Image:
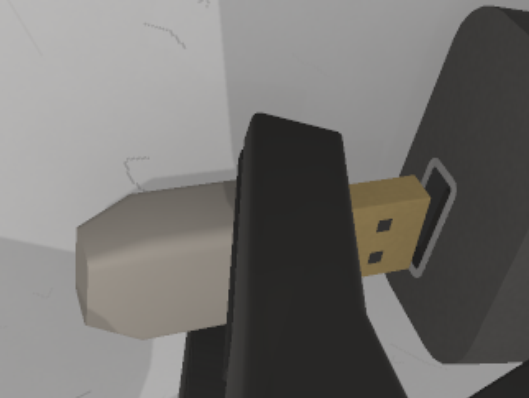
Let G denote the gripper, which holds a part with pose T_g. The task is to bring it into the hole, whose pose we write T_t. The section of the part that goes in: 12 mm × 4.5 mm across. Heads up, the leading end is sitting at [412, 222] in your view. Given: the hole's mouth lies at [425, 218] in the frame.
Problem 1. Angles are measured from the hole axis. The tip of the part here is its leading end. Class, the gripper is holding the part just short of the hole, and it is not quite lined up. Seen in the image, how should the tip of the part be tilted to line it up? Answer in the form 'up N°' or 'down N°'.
down 10.1°
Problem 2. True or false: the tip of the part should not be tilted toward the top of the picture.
True
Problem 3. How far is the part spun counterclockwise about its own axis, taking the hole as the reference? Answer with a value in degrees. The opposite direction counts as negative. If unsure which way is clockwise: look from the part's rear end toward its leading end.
-4.3
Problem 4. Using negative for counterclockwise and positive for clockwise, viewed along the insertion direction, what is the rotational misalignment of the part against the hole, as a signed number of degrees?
+4.3°
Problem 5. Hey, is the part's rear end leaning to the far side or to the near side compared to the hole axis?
Far side
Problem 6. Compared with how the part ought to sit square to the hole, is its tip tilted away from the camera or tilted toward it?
Toward it
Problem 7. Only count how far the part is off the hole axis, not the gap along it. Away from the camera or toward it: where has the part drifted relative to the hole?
Away from it
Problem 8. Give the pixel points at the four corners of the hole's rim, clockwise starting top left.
[434, 164], [452, 189], [417, 271], [401, 244]
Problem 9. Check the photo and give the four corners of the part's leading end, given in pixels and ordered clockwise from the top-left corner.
[415, 173], [432, 197], [410, 269], [394, 244]
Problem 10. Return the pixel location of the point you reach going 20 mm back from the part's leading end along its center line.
[262, 246]
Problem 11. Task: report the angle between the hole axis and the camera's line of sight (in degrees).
58.3
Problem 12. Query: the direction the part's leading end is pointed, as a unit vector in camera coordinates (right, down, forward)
[0.93, -0.10, 0.37]
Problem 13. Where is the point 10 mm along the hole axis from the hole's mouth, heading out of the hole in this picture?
[353, 215]
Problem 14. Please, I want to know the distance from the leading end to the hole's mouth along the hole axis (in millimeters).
1
